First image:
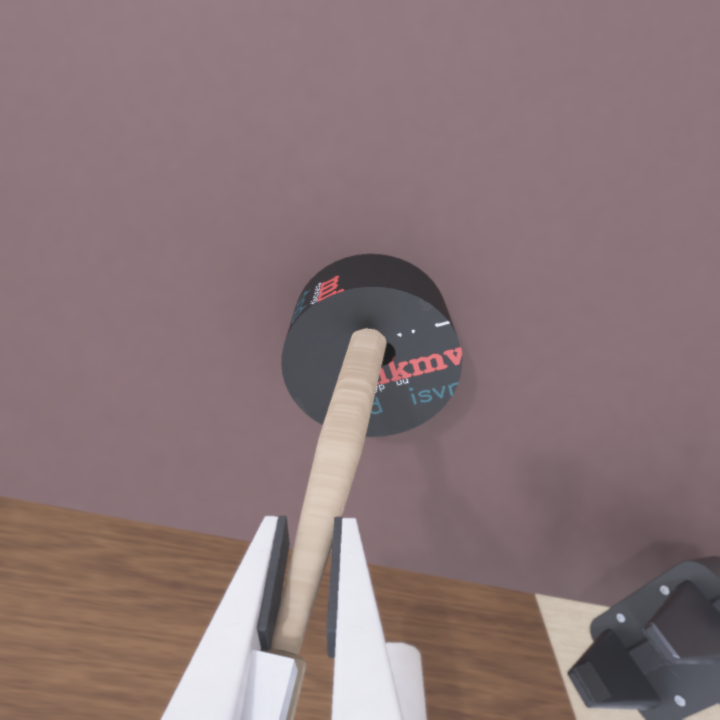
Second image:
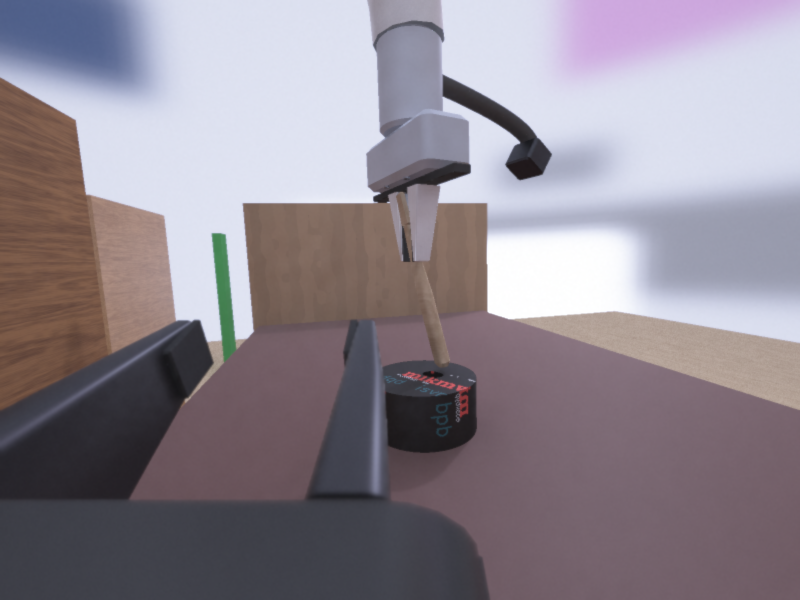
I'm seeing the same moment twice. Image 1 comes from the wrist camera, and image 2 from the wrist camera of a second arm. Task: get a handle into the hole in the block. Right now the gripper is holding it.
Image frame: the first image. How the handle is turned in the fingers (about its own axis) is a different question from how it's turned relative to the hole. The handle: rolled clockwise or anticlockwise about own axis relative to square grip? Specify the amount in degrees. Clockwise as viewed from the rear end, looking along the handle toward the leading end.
1 deg anticlockwise

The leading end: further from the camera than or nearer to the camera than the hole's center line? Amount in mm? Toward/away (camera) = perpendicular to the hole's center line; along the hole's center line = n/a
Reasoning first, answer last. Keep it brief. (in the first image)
The first image: leading end at (370, 334), hole at (376, 355)
The second image: leading end at (443, 366), hole at (432, 374)
Let g be the gap along the axis, d the offset away from the first image's camera, and s the offset to the right in the first image
s ≈ -2.4 mm
In the first image it looks -8.8 mm out along the axis: 0.54 g + 0.84 d + 0.01 s = -8.8
In the second image it looks 6.5 mm out along the axis: 0.95 g - 0.19 d - 0.26 s = 6.5
Solving: g = 3.6 mm, d = -12.8 mm
Final answer: 12.8 mm nearer

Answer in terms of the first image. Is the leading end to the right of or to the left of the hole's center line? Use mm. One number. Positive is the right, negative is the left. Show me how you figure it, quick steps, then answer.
Leading end at (370, 334), hole at (376, 355)
Gap along the axis ≈ 3.6 mm
Pushed straight in, it lands at (370, 330)
Its miss has a component of 5.3 px to the left
Scale that way ≈ 2.25 px/mm
Offset = 5.3 / 2.25 = 2.4 mm
Final answer: -2.4

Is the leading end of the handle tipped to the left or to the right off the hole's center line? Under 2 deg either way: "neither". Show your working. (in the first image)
Leading end at (370, 334)
50 mm back along its center line: (346, 424)
If it were straight, that would be at (372, 409)
The difference has a component of 27.1 px to the left
At about 2.95 px/mm, that's 27.1 / 2.95 = 9.2 mm
Its rear end leans asin(9.2 / 50) = 11° that way, so its leading end points to the right
Final answer: Right

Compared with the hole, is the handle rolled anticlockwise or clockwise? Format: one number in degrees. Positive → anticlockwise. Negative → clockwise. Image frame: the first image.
-19

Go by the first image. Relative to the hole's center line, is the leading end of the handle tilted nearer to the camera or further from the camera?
Nearer

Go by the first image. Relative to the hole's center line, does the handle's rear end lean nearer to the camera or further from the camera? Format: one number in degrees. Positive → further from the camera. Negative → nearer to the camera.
9

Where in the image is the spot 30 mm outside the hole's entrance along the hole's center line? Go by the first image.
(378, 395)

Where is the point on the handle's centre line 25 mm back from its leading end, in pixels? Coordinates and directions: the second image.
(435, 336)

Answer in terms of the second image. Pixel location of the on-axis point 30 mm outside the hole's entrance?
(432, 337)

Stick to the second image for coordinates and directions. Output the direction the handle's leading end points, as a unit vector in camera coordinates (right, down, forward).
[0.25, 0.97, 0.04]

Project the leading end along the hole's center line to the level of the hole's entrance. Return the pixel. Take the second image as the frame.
(443, 370)

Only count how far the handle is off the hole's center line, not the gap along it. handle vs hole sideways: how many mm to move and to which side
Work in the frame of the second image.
8.7 mm, left

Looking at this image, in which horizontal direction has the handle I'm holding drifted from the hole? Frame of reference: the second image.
To the right.
